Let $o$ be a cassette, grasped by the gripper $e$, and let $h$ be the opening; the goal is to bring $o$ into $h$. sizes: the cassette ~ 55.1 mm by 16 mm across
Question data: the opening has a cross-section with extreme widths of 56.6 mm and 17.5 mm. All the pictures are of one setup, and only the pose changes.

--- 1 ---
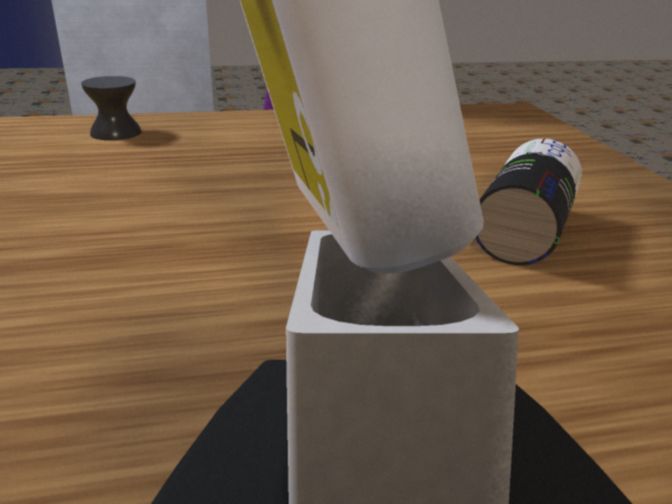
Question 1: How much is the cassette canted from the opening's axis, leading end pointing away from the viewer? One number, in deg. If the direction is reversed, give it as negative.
11.5

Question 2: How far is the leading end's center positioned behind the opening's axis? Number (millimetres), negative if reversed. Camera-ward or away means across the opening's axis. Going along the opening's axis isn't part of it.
7.5

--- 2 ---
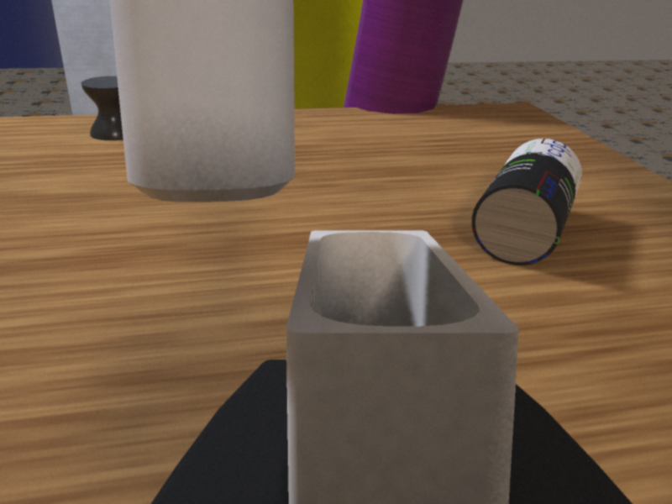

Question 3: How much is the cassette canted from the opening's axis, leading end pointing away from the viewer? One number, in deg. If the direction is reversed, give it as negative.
7.7

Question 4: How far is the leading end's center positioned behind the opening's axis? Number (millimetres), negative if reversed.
-1.0

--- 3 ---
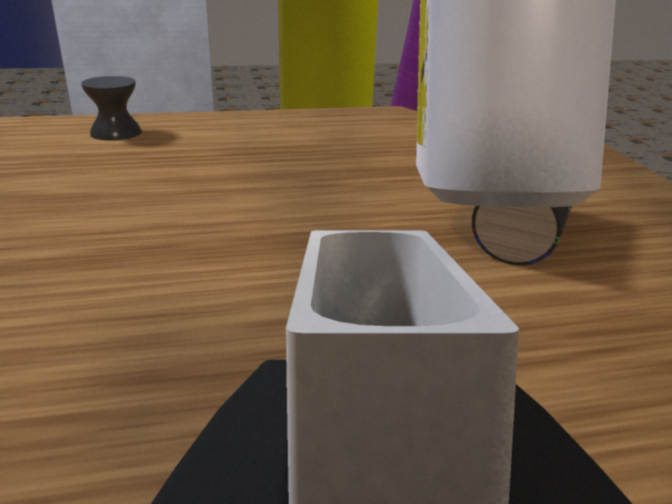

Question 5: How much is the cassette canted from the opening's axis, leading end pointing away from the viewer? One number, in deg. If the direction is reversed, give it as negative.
0.0

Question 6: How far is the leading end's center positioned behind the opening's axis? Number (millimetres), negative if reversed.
-1.7
